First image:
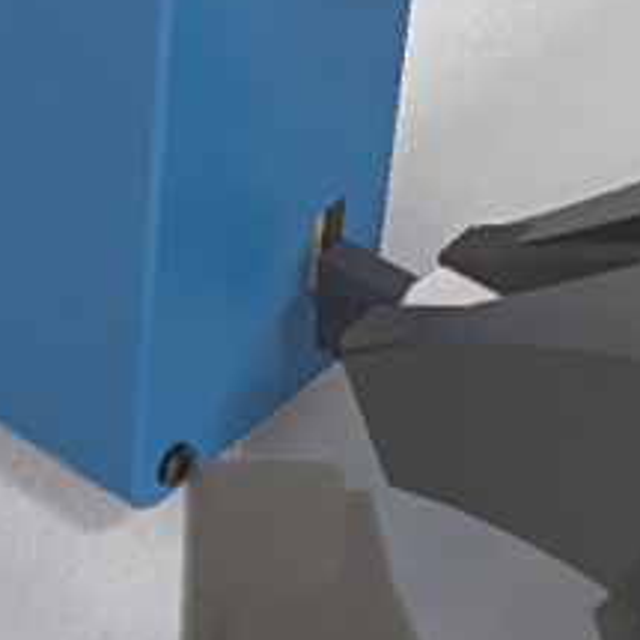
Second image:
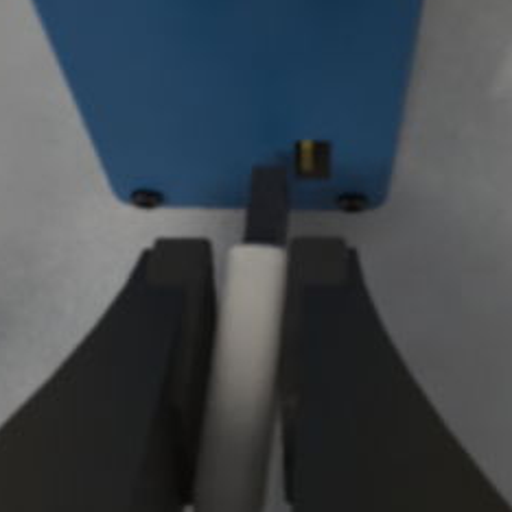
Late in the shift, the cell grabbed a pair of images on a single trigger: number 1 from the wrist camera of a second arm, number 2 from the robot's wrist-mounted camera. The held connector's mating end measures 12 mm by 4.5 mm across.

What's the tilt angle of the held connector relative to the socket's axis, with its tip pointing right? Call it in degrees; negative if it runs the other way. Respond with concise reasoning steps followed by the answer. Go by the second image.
Tip at (272, 187)
30 mm back along its center line: (245, 411)
If it were straight, that would be at (262, 416)
The difference has a component of 16.9 px left
At about 8.43 px/mm, that's 16.9 / 8.43 = 2.0 mm
Its back end leans asin(2.0 / 30) = 4° that way, so its tip points right
Answer: +4

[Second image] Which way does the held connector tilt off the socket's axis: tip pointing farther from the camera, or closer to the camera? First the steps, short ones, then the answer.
If it were straight, the held connector would be seen about 66° from end-on
It's seen about 63° from end-on
Its back end leans 66 - 63 = 3° closer to the camera, so its tip points farther from the camera
Answer: Farther

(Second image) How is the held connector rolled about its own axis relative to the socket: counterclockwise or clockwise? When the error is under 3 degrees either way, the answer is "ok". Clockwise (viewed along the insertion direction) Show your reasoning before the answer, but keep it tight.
Across its tip, its midline runs from (255, 186) to (288, 188)
Matched to the socket, that would run from (255, 185) to (288, 188)
So it's rolled about 1° counterclockwise
Answer: ok
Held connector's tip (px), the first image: (327, 291)
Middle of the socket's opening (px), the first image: (327, 251)
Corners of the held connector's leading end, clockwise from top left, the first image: (314, 254), (343, 235), (340, 327), (312, 347)
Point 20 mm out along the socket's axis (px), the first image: (484, 336)
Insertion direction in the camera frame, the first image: [-0.78, -0.39, 0.48]
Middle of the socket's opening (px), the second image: (313, 160)
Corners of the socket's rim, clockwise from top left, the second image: (294, 139), (332, 140), (330, 179), (295, 179)
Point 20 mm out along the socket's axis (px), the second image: (310, 302)
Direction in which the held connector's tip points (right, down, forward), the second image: [0.08, -0.83, 0.55]
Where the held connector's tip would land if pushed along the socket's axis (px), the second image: (273, 159)
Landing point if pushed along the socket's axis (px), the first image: (296, 274)
